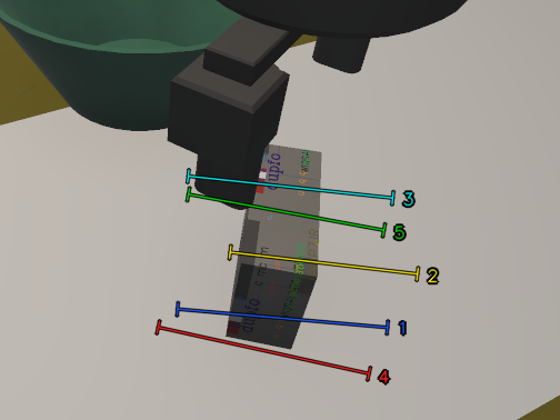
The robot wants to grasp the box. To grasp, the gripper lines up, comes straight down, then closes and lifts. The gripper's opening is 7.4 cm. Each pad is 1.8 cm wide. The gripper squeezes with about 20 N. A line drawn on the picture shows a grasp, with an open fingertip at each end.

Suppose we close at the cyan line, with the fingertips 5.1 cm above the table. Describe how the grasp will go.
The fingers miss it, and close on air.
